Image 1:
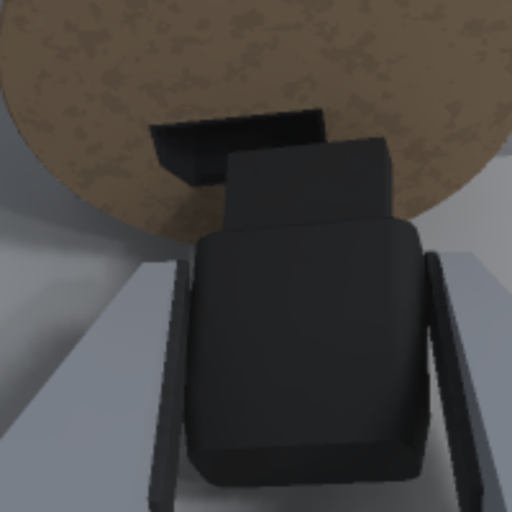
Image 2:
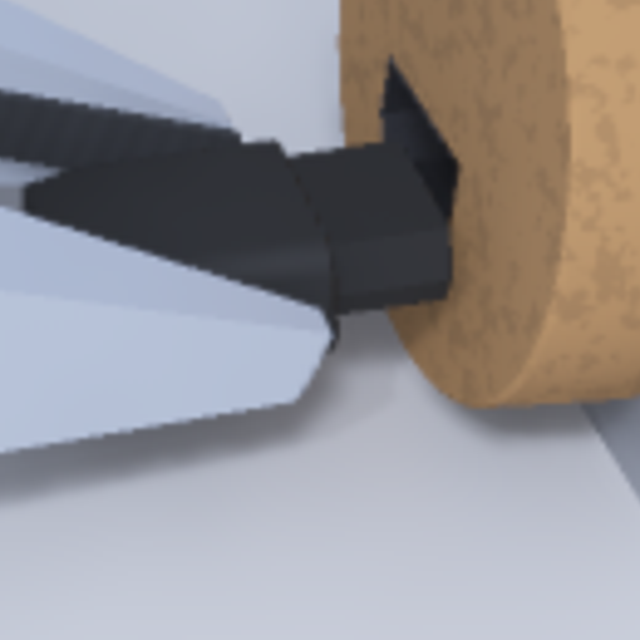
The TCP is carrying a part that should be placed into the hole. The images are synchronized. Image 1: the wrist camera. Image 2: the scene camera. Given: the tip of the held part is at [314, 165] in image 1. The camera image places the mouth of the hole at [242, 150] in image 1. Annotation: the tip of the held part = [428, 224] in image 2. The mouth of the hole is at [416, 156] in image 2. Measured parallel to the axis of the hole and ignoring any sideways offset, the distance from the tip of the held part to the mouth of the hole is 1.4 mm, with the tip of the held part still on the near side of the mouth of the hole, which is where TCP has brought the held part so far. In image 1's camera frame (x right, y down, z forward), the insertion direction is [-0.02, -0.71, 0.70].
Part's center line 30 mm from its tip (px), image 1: [306, 399]
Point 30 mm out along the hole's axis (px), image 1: [240, 358]
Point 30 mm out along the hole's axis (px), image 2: [120, 173]
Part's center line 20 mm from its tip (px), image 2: [223, 254]
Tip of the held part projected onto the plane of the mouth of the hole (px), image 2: [442, 224]
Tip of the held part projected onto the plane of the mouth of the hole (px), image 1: [313, 157]
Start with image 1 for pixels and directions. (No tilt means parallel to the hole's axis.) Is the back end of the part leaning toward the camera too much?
No
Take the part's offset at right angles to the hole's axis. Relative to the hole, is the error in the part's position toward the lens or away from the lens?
Away from the lens
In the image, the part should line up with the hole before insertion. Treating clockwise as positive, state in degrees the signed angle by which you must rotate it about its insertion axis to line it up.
+6.4°
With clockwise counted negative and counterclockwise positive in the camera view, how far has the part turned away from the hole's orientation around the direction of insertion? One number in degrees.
+6.4°
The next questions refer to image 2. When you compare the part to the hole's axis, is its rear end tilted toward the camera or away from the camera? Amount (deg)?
Away, 8.9 deg
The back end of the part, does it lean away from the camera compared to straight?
Yes
